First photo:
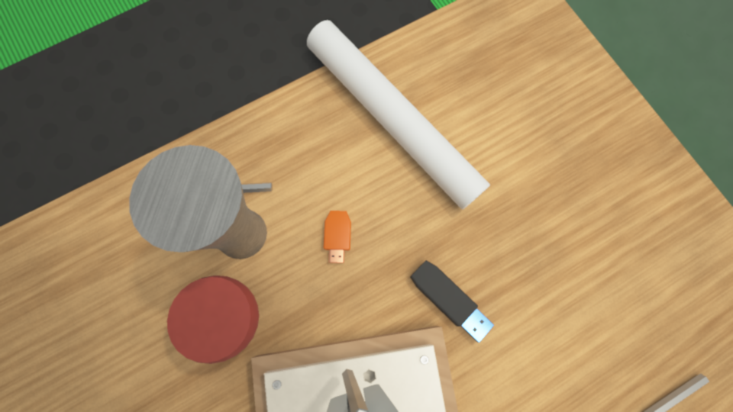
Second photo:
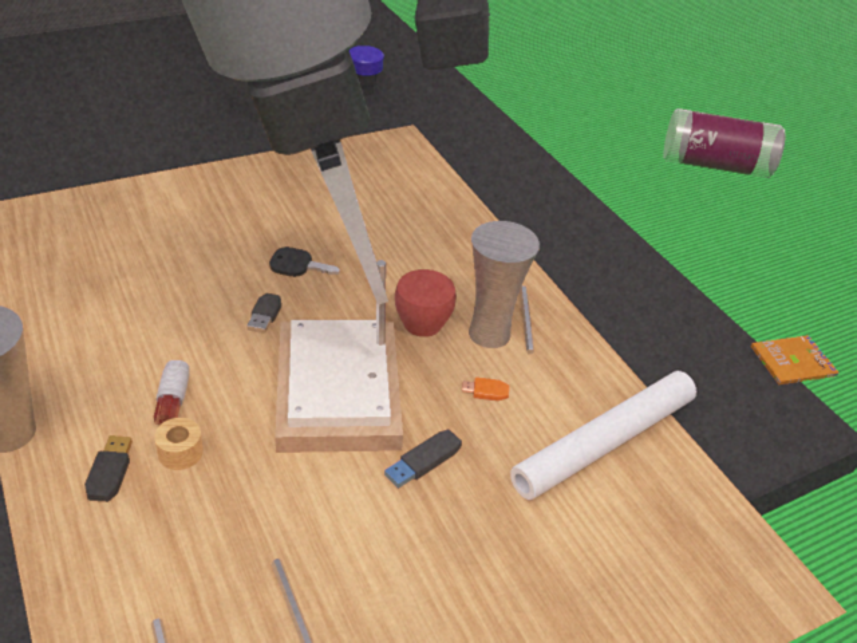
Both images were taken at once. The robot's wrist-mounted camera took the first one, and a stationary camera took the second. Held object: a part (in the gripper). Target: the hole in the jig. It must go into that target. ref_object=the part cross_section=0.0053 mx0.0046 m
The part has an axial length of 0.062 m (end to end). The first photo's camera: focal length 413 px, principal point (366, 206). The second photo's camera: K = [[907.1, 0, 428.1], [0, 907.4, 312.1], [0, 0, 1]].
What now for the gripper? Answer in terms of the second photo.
Swing the part's back end 2° right and 4° away from the camera, pivoting on its tip. Turn it 8° clockwise, as seen from its back end. Shift the part 4 mm left and 9 mm toward the camera. Then push it straight in.
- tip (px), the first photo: (348, 375)
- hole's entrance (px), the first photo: (369, 376)
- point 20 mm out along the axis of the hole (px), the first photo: (371, 384)
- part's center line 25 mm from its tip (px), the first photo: (352, 388)
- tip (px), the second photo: (380, 342)
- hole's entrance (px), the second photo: (372, 375)
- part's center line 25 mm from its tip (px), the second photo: (380, 312)
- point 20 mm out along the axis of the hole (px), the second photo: (373, 350)
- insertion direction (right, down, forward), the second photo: [-0.08, 0.74, 0.66]
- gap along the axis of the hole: 17 mm
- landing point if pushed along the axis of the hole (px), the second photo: (379, 364)
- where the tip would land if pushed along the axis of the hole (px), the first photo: (348, 369)
